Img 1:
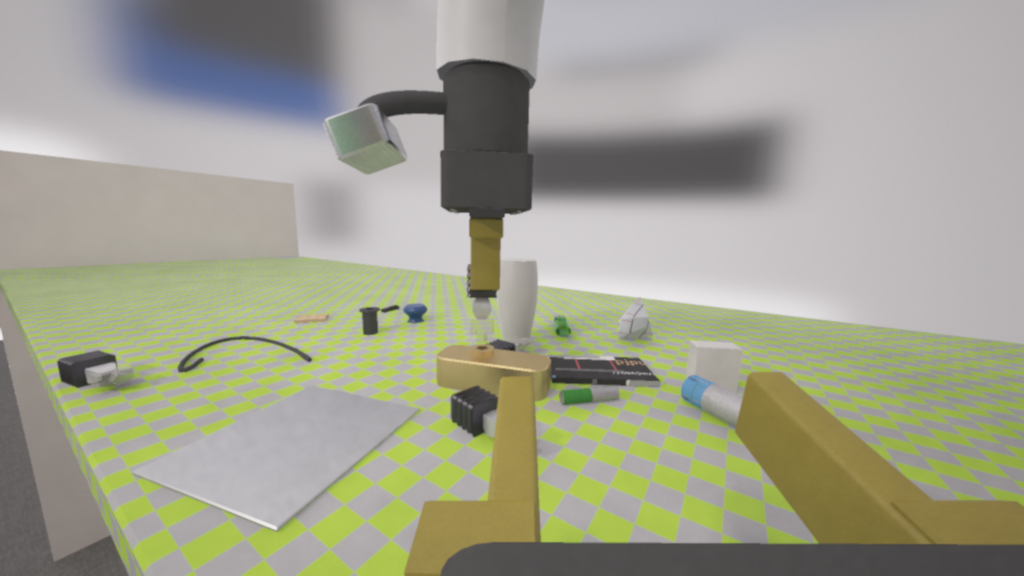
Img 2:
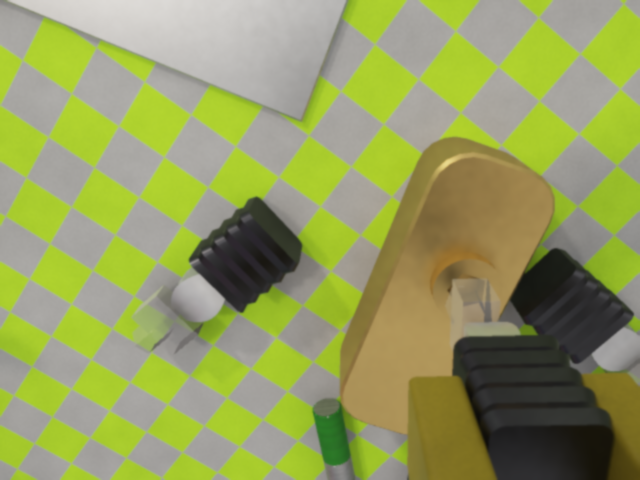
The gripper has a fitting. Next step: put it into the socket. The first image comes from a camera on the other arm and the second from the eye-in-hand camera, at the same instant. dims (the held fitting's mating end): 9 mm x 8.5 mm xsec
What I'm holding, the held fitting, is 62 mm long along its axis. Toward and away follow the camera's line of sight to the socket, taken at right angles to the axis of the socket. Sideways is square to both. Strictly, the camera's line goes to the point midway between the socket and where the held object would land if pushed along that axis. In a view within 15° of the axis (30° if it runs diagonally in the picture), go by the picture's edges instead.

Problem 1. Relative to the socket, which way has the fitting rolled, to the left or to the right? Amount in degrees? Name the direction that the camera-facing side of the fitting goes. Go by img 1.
21 degrees right

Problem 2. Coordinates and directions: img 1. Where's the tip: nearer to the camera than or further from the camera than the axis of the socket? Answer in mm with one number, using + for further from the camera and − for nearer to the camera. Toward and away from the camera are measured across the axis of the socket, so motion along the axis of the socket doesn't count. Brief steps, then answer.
Img 1: tip at (481, 341), socket at (482, 347)
Img 2: tip at (462, 299), socket at (467, 290)
Let g be the gap along the axis, d the offset away from img 1's camera, and s the offset to the right in img 1
s ≈ -0.8 mm
In img 1 it looks 5.2 mm out along the axis: 0.94 g + 0.33 d = 5.2
In img 2 it looks -2.2 mm across the axis (right is positive): 0.89 d - 0.45 s = -2.2
Solving: g = 6.5 mm, d = -2.9 mm
Answer: -2.9

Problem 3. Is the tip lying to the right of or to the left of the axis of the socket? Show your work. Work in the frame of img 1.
Tip at (481, 341), socket at (482, 347)
Gap along the axis ≈ 6.5 mm
Pushed straight in, it lands at (481, 349)
Its miss has a component of 1.0 px to the left
Scale that way ≈ 1.24 px/mm
Offset = 1.0 / 1.24 = 0.8 mm
Answer: left

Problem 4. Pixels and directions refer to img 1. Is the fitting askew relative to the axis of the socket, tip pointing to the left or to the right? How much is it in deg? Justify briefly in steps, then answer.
Tip at (481, 341)
30 mm back along its center line: (481, 304)
If it were straight, that would be at (481, 304)
The difference has a component of 0.0 px to the left
At about 1.27 px/mm, that's 0.0 / 1.27 = 0.0 mm
Its rear end leans asin(0.0 / 30) = 0° that way
Answer: 0 degrees
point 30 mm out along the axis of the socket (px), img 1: (482, 312)
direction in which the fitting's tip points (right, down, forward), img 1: [-0.02, 0.99, 0.17]
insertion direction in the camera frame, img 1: [-0.02, 0.99, 0.17]
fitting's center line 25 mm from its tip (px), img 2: (486, 351)
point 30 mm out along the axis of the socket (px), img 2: (497, 351)
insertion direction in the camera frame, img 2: [0.03, -0.36, 0.93]
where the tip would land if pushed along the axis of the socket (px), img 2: (457, 288)
